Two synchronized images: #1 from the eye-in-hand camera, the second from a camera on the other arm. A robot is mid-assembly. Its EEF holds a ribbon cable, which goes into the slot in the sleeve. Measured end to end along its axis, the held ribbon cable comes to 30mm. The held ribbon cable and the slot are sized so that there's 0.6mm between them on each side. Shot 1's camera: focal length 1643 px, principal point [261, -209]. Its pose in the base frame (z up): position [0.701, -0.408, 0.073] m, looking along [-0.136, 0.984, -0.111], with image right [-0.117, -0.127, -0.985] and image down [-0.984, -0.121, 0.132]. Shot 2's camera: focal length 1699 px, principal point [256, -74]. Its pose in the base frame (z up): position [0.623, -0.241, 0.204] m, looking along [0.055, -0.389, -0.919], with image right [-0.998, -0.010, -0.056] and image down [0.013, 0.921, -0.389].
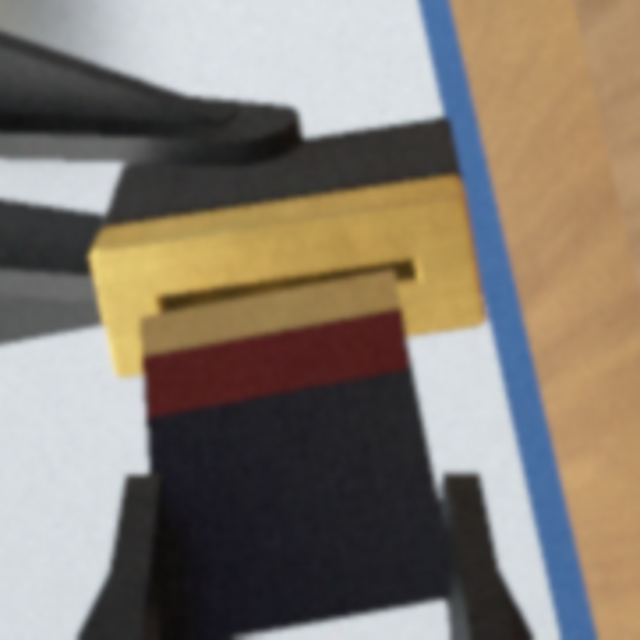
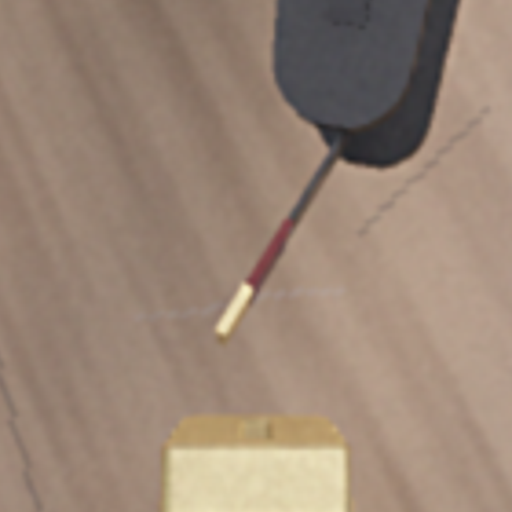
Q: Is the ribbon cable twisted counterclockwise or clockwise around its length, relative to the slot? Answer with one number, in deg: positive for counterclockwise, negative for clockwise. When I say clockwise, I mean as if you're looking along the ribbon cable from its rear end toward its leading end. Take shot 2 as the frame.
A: 0
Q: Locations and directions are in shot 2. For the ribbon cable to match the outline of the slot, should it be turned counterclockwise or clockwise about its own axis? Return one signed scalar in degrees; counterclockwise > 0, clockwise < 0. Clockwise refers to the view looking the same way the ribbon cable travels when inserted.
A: 0
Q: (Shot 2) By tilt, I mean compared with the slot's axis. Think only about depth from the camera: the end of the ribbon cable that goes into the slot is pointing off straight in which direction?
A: Toward the camera
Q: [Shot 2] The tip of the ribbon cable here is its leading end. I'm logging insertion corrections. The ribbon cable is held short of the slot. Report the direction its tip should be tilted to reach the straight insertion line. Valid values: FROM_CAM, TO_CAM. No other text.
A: FROM_CAM
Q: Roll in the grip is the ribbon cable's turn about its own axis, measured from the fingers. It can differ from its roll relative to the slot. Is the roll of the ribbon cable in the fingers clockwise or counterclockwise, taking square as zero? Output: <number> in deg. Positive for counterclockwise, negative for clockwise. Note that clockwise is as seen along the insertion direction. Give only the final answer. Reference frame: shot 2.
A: +8
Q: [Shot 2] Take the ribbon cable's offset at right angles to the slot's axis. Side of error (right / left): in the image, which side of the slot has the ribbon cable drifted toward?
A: Left
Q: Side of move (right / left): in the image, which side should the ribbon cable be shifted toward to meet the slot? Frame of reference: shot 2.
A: Right
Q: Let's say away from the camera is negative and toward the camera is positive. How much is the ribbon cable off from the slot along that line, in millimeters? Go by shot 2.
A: +1.2 mm
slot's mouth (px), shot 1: [287, 289]
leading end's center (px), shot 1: [266, 295]
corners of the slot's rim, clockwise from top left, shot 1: [158, 298], [414, 260], [418, 280], [162, 317]
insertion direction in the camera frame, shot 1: [0.04, -0.14, 0.99]
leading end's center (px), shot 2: [220, 338]
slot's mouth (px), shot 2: [255, 428]
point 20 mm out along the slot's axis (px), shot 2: [255, 183]
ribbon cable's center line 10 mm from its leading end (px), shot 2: [284, 235]
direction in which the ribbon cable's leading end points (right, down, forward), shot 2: [-0.53, 0.81, -0.24]
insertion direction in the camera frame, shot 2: [0.00, 0.97, -0.23]
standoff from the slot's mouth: 7.2 mm
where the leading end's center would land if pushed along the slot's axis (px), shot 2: [220, 429]
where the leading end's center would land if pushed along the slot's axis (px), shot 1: [269, 262]
